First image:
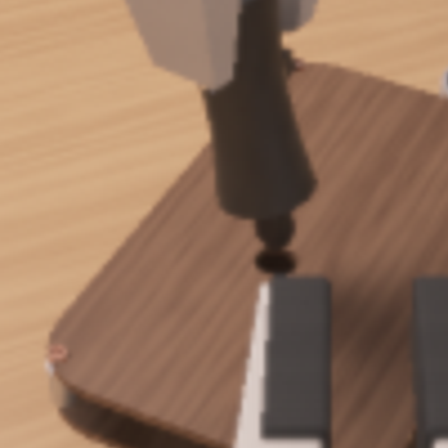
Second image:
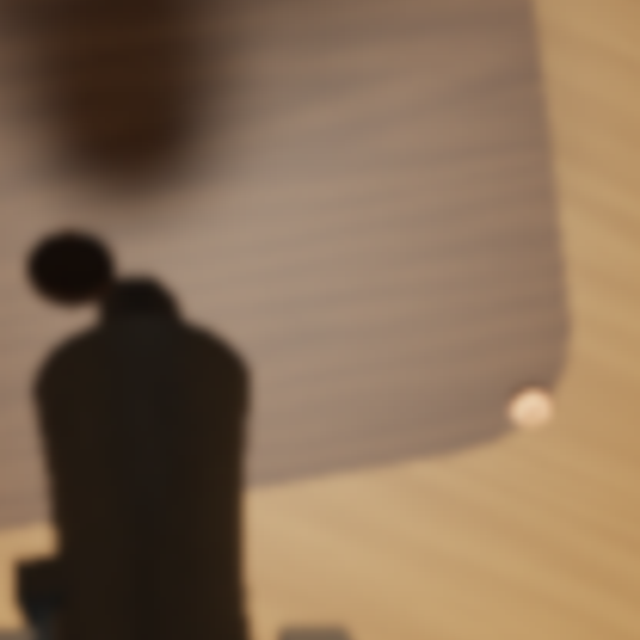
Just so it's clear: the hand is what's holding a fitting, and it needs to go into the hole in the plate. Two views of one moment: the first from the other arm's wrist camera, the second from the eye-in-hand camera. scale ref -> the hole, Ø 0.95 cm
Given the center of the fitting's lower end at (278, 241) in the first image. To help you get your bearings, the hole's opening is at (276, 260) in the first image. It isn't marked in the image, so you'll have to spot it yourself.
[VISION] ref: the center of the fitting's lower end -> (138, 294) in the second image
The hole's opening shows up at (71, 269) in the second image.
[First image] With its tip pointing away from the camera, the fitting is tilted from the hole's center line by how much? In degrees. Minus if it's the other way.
-6
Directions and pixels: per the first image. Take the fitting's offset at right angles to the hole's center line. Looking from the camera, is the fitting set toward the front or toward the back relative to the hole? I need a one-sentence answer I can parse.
It is set toward the front.
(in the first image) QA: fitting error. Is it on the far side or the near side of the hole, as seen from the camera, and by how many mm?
Near side, 9 mm
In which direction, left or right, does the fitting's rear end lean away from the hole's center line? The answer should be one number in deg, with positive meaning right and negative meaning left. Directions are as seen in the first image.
-12
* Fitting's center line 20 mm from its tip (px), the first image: (259, 157)
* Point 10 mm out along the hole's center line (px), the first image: (277, 225)
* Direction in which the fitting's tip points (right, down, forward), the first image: [0.15, 0.76, 0.63]
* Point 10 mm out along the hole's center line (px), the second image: (68, 322)
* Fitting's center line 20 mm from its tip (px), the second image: (144, 454)
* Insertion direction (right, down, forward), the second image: [0.01, -0.54, 0.84]
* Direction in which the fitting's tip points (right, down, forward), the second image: [-0.02, -0.72, 0.70]
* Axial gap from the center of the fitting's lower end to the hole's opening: 13 mm
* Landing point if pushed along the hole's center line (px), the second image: (138, 224)
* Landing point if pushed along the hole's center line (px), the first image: (276, 288)
